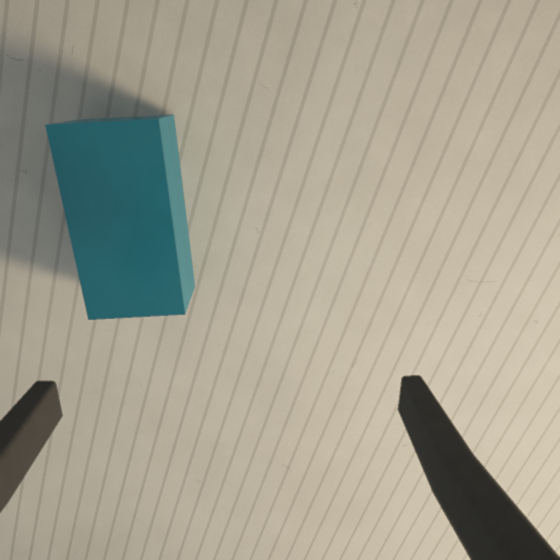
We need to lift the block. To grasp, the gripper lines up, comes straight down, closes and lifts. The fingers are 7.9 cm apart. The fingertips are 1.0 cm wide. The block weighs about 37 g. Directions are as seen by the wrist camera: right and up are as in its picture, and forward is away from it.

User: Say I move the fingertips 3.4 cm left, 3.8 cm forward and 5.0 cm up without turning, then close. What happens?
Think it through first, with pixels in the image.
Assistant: Open fingertips: [8, 208] and [262, 207]
Their height above the table: 1.0 cm
Way in: clear.
The fingers overlap it by 1.3 cm from their tips.
Width at the pads: 3.0 cm
Once gripped, the pads press on it head-on.
Weight: about 37 g
Center of mass: [131, 217], 0.3 cm horizontally from the middle of where it's gripped
The pads can hold that.
Answer: It's held firmly, and lifts cleanly.
